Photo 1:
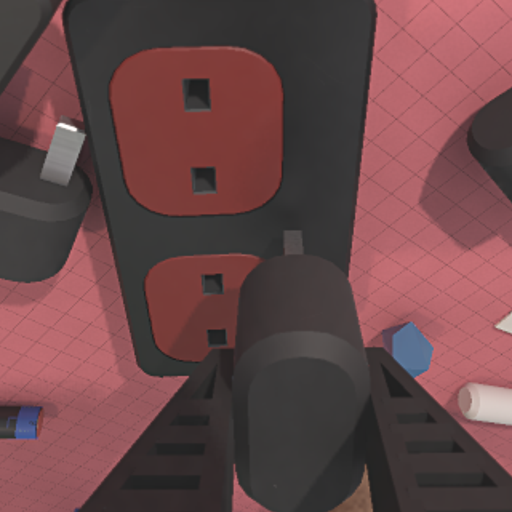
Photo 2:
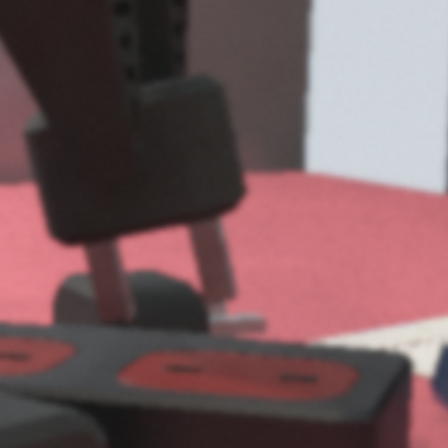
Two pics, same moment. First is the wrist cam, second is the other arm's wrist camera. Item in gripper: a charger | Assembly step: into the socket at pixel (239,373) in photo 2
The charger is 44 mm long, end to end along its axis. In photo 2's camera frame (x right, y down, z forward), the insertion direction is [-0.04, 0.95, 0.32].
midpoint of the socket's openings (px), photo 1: (215, 312)
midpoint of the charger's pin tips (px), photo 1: (292, 281)
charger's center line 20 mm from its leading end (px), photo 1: (295, 340)
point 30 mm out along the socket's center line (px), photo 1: (212, 424)
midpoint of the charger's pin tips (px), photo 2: (170, 310)
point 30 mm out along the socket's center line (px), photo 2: (244, 213)
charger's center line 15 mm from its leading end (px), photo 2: (153, 238)
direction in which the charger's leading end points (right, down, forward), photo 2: [0.21, 0.92, 0.32]
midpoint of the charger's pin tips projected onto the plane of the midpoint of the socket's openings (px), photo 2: (169, 346)
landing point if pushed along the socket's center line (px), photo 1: (289, 258)

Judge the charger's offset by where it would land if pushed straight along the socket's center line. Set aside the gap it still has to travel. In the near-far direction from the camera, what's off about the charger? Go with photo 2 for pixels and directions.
It's too far from the camera.

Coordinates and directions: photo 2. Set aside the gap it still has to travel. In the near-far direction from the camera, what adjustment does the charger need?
Move it nearer the camera.

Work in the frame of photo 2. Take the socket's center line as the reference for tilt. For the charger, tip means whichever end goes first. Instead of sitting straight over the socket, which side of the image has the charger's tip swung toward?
Right

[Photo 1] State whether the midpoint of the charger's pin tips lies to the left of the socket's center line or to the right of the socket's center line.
right
